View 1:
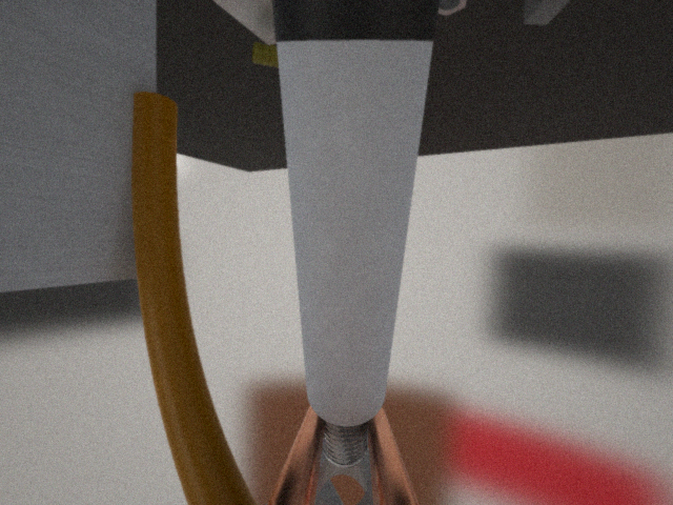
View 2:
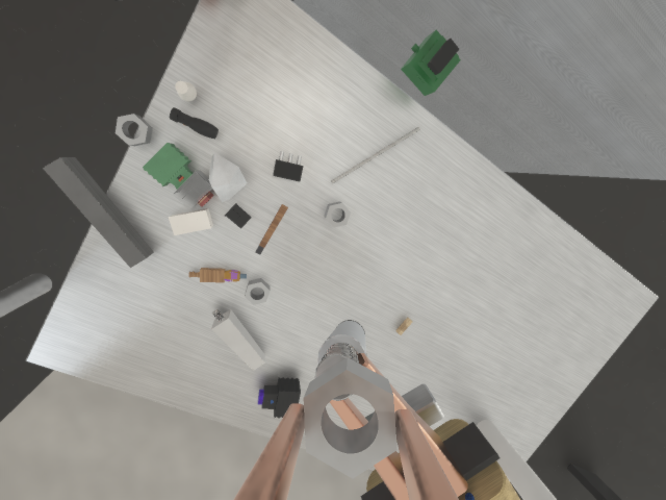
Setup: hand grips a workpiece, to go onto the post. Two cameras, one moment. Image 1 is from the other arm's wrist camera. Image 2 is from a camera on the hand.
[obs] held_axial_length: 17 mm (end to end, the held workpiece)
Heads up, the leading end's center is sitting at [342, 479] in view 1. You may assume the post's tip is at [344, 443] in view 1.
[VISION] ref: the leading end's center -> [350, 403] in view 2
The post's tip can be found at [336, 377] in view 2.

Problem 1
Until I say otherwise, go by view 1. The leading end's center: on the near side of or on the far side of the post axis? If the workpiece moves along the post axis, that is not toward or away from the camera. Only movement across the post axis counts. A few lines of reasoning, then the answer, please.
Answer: View 1: leading end at [342, 479], post at [344, 443]
View 2: leading end at [350, 403], post at [336, 377]
Let g be the gap along the axis, d the offset away from view 1's camera, and s the offset to the right in view 1
s ≈ -0.8 mm
In view 1 it looks 12.4 mm out along the axis: 0.45 g - 0.9 d = 12.4
In view 2 it looks 8.4 mm across the axis (right is positive): -0.77 d - 0.63 s = 8.4
Solving: g = 7.0 mm, d = -10.3 mm
Answer: near side
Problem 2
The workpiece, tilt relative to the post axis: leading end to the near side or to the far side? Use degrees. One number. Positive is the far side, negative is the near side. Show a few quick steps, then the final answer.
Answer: Leading end at [342, 479]
10 mm back along its center line: [342, 492]
If it were straight, that would be at [341, 490]
The difference has a component of 2.0 px to the near side
At about 2.82 px/mm, that's 2.0 / 2.82 = 0.7 mm
Its tail end leans asin(0.7 / 10) = 4° that way, so its leading end points to the far side
Answer: 4
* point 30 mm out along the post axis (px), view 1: [343, 476]
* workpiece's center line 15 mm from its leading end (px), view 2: [349, 420]
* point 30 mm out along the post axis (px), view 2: [329, 400]
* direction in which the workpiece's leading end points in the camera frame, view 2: [0.07, 0.08, 0.99]
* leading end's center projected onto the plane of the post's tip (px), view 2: [350, 398]
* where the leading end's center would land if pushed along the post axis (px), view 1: [342, 470]
